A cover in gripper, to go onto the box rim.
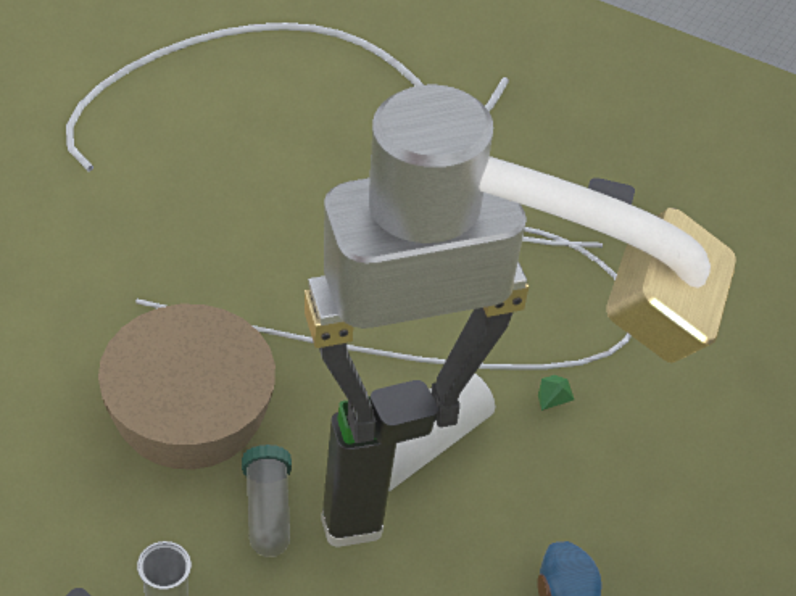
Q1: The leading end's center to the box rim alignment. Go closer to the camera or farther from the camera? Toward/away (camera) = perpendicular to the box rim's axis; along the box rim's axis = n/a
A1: farther

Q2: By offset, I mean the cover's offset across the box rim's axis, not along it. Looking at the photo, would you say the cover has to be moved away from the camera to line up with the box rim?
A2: Yes

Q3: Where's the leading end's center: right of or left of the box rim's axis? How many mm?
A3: right, 17 mm

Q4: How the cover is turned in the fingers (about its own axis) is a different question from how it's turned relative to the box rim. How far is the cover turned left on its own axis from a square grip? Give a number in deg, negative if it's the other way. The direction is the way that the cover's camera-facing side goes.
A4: -8.0

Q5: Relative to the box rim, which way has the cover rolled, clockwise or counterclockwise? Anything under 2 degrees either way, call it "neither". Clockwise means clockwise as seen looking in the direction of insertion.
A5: counterclockwise

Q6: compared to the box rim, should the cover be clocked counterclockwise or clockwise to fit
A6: clockwise

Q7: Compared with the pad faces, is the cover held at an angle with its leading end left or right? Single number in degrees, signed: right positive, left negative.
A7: -6.2

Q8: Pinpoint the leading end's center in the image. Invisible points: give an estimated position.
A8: [398, 423]

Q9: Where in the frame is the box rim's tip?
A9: [366, 411]

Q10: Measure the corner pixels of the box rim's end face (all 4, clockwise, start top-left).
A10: [337, 401], [386, 393], [395, 421], [346, 429]

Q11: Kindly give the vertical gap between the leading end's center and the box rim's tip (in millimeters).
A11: 1 mm

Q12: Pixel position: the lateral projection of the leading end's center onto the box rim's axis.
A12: [366, 410]
